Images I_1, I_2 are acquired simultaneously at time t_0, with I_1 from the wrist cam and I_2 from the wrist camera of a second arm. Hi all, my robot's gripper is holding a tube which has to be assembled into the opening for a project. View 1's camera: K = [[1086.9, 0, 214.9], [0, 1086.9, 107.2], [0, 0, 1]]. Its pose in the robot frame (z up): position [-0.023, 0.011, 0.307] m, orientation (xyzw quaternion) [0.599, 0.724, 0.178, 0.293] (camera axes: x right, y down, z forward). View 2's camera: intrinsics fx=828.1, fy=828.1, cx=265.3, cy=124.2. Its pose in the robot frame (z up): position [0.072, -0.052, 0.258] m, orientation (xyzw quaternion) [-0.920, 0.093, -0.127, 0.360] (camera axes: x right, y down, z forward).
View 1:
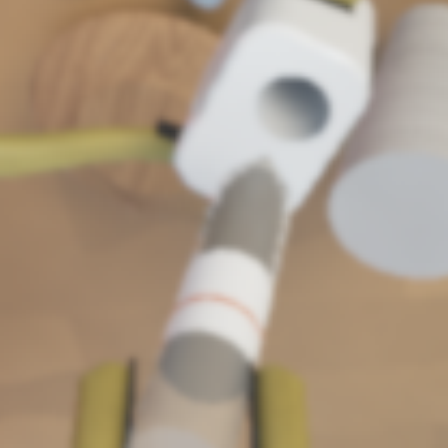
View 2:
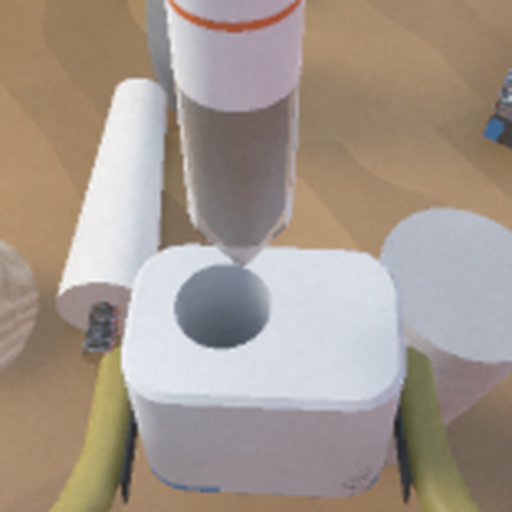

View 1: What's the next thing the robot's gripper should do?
Swing the tube's back end 2° to the right, pivoting on its leading end. Shift the tube 3.0 mm to the right and 2.5 mm nearer to the camera. Then slide it straight in.
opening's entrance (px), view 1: [292, 109]
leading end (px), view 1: [264, 162]
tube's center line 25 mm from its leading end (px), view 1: [238, 250]
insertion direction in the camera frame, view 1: [0.15, -0.48, 0.87]
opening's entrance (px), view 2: [223, 304]
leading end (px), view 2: [242, 255]
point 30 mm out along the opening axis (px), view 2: [211, 166]
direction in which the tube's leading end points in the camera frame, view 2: [-0.01, 0.66, 0.75]
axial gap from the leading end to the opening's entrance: 15.4 mm
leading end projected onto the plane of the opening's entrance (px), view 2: [245, 318]
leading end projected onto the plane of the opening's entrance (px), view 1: [273, 118]

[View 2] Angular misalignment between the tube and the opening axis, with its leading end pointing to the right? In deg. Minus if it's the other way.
-1
